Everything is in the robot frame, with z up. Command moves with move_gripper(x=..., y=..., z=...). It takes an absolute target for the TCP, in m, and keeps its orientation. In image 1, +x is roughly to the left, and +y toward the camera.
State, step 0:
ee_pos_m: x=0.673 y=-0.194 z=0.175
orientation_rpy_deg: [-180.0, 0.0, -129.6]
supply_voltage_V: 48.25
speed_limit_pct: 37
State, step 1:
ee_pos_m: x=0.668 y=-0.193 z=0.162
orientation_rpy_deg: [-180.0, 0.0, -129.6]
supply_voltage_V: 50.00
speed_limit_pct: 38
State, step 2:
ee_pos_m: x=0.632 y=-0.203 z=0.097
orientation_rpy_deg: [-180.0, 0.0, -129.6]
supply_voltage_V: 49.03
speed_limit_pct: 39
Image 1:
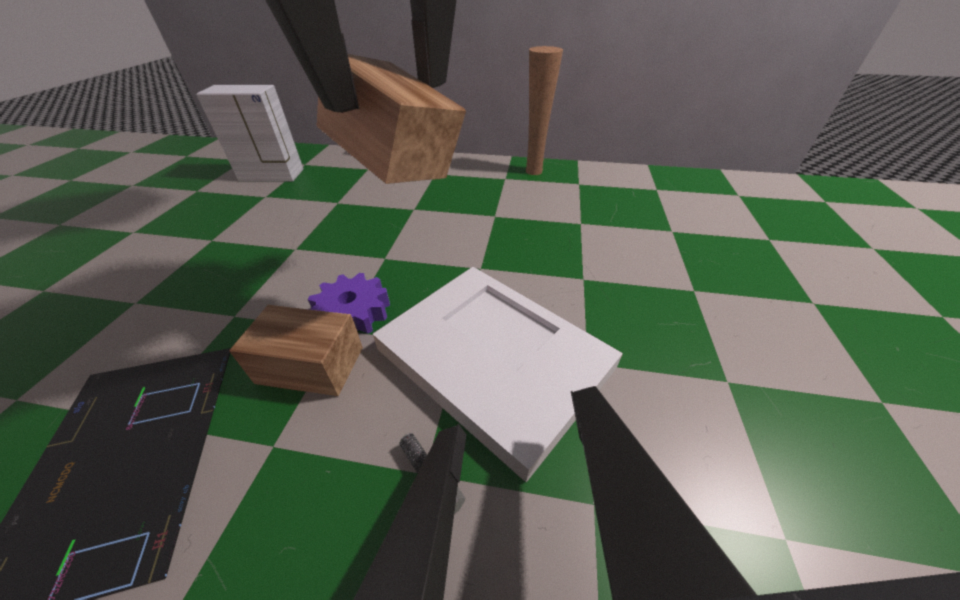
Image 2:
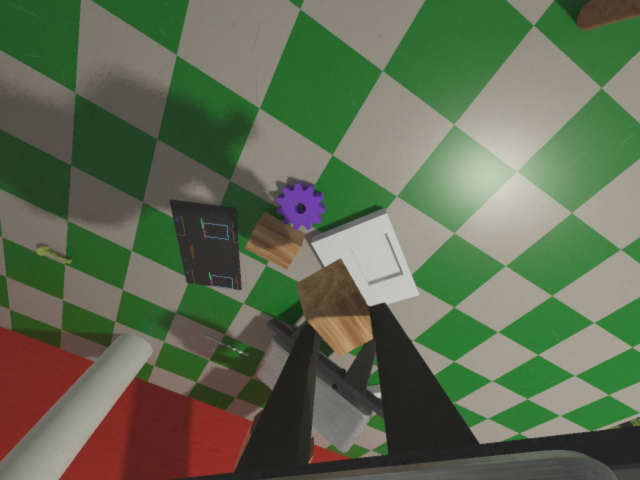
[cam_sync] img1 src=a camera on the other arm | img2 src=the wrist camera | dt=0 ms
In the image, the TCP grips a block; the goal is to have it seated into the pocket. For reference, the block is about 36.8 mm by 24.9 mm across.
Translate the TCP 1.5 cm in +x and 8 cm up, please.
move_gripper(x=0.647, y=-0.203, z=0.177)
